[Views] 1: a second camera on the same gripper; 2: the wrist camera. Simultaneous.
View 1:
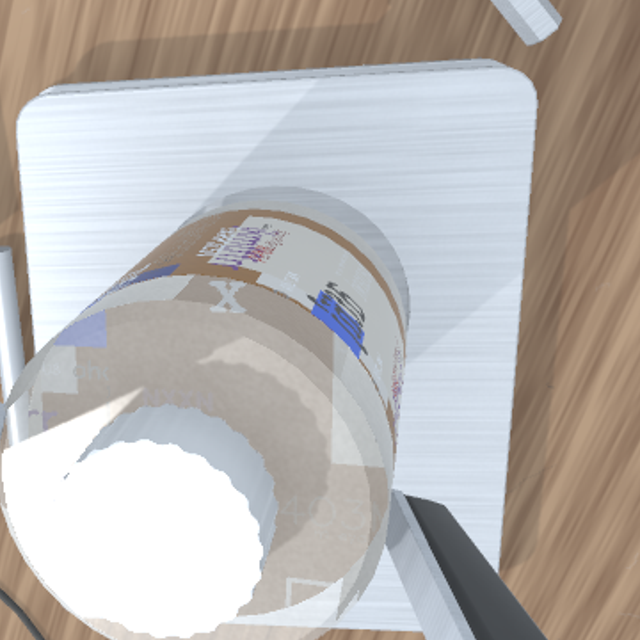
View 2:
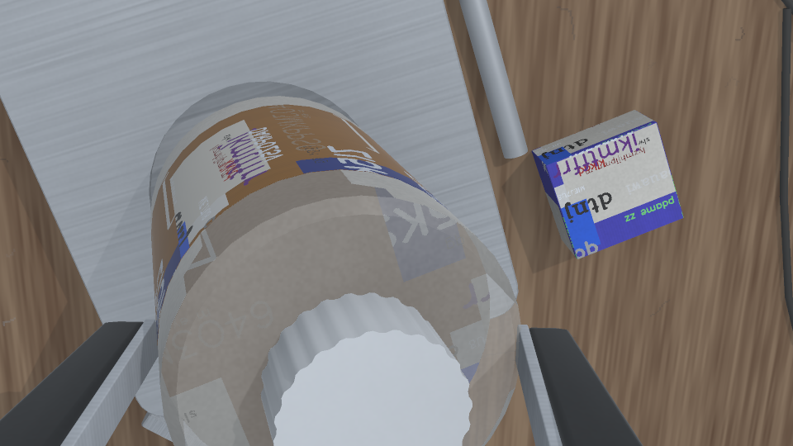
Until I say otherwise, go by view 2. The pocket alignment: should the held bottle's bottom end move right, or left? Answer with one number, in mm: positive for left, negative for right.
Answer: 2
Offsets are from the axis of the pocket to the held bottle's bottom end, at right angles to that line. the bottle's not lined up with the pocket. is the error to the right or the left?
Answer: to the right
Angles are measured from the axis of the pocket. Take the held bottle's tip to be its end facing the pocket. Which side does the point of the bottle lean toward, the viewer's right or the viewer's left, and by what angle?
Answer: The viewer's left, 10°
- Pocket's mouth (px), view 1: (273, 314)
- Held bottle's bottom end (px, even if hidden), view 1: (264, 332)
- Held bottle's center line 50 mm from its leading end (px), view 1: (214, 425)
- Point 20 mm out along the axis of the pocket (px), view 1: (276, 348)
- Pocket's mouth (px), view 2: (267, 196)
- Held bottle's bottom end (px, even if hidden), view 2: (275, 213)
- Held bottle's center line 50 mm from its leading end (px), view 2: (319, 305)
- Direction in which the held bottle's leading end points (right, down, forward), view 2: [-0.27, -0.32, 0.91]
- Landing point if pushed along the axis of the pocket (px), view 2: (277, 197)
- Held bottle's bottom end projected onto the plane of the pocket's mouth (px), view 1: (263, 311)
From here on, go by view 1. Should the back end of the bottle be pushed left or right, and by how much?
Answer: Right, 10°
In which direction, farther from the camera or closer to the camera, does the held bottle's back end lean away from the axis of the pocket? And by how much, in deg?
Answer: Closer, 4°
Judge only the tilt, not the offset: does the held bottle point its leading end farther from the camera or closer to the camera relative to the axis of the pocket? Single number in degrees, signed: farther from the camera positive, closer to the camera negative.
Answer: 4
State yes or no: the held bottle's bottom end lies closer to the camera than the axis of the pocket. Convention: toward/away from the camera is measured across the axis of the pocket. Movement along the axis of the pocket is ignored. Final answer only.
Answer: Yes
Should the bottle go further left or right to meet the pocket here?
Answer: right
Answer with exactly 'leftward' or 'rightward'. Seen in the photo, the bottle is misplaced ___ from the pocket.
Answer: leftward
